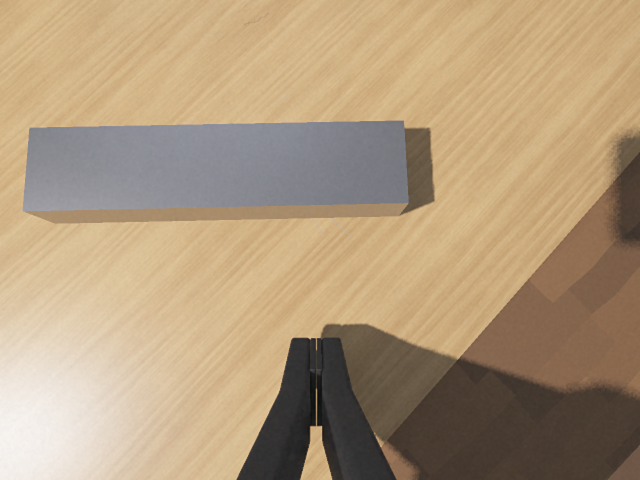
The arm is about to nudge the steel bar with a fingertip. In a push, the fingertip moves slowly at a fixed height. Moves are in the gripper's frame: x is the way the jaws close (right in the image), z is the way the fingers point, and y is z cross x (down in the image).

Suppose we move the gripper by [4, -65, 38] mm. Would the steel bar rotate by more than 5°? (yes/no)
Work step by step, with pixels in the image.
The push goes from [316, 364] to [327, 147].
In the image, it goes mostly up.
The center of mass is at [222, 174].
The push's line passes right of the center of mass.
Pushing up, right of the center of mass, turns it counterclockwise.
Answer: yes
